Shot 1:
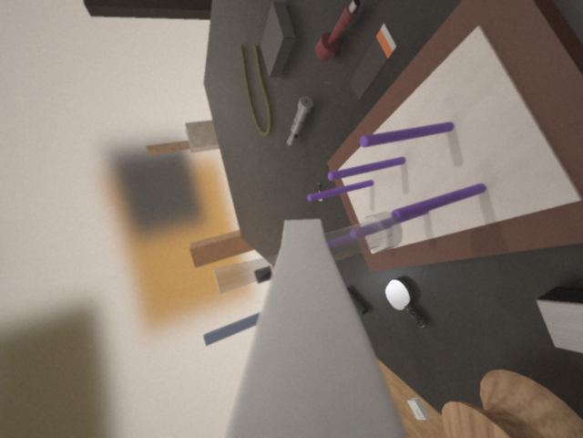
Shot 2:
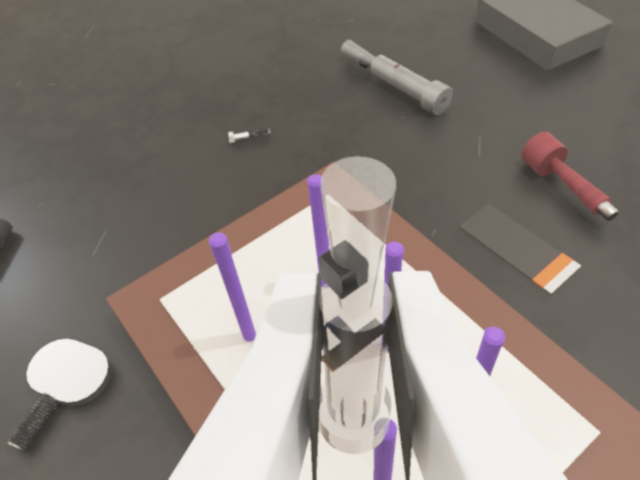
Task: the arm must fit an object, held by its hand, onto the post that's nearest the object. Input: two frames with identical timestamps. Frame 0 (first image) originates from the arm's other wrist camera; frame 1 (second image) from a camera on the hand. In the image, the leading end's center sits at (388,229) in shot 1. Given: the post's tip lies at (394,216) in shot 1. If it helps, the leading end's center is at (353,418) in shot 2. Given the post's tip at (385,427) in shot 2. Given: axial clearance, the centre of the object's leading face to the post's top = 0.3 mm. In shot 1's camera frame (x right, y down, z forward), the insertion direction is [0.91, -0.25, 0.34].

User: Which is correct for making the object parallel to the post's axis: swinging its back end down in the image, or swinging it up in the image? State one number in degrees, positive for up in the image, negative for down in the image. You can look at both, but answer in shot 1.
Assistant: -1
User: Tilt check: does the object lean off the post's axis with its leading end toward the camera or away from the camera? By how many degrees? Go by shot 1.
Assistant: 1° away
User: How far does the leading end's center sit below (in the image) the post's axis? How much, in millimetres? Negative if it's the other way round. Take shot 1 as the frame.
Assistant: 5.0
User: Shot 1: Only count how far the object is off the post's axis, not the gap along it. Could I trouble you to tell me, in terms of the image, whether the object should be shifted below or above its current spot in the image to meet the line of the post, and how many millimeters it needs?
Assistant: Above, 5.0 mm
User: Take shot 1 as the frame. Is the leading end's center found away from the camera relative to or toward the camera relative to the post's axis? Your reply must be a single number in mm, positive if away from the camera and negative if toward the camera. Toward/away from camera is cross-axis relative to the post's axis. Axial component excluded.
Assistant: 6.4
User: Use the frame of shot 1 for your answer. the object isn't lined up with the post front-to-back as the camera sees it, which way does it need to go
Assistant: forward, toward the camera
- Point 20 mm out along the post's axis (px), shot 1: (359,227)
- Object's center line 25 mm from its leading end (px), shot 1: (345,242)
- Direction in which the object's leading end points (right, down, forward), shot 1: [0.91, -0.22, 0.35]
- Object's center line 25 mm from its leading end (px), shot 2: (354,373)
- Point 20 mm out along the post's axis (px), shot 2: (387,393)
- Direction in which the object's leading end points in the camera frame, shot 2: [0.03, 0.63, 0.78]
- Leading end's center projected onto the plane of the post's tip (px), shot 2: (353,418)
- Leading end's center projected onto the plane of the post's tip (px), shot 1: (389,229)
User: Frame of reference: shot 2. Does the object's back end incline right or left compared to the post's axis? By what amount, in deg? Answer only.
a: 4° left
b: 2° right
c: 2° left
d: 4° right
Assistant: b
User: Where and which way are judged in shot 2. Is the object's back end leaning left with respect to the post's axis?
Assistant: No
